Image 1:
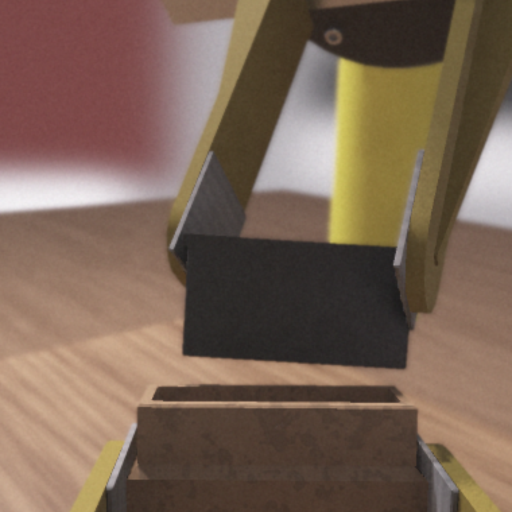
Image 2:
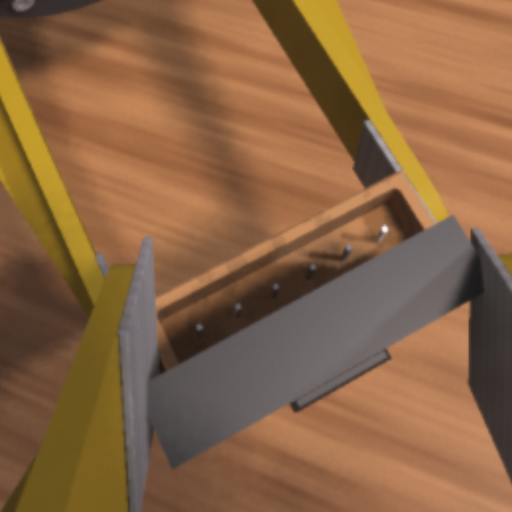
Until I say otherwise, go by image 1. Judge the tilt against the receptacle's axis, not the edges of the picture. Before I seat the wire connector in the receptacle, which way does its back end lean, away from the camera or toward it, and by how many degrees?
Away from the camera, by 3 degrees.
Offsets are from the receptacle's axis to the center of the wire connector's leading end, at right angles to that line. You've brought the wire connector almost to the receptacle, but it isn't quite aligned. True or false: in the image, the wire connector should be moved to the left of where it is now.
True
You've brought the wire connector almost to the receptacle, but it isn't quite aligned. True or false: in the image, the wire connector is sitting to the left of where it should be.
False
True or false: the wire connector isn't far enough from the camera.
False
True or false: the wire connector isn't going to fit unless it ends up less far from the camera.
True
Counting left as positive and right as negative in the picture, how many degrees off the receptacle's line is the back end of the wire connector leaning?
-3°
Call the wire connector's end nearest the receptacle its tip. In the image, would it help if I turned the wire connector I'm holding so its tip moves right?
Yes
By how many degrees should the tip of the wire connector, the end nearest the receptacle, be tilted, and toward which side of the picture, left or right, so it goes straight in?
3° to the right
